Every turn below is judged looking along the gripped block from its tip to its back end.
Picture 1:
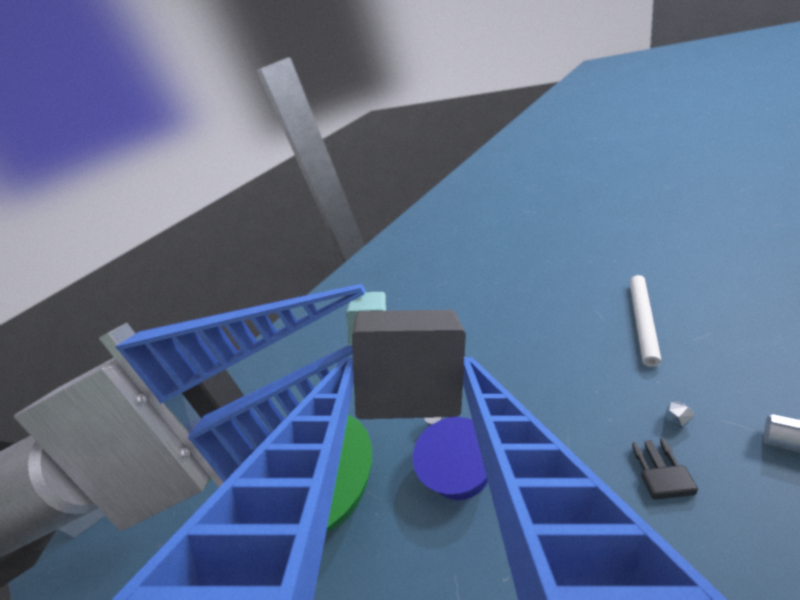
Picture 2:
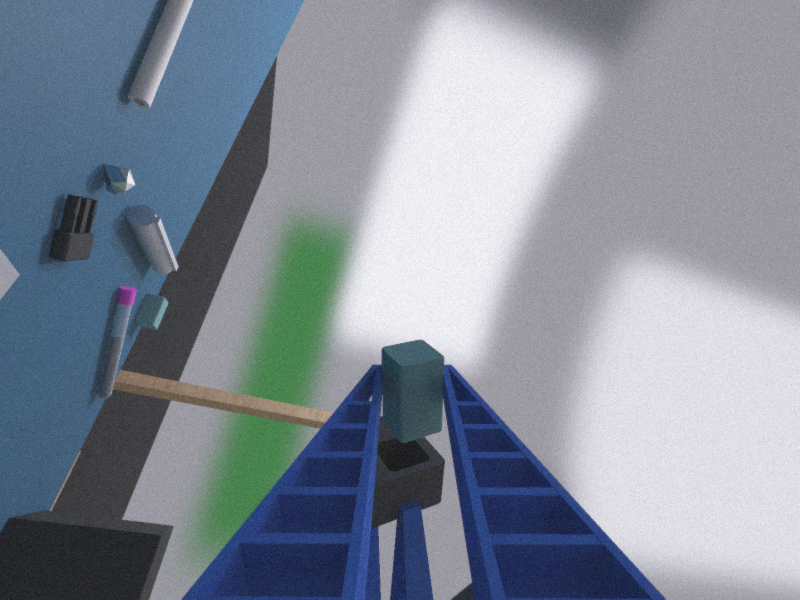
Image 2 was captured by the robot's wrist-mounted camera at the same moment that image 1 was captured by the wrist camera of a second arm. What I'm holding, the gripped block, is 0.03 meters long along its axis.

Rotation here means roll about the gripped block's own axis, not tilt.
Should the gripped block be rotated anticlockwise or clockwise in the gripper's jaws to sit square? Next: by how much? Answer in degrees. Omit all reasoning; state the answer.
Anticlockwise, 26°

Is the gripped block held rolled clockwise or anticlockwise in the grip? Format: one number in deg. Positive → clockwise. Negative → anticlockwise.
26
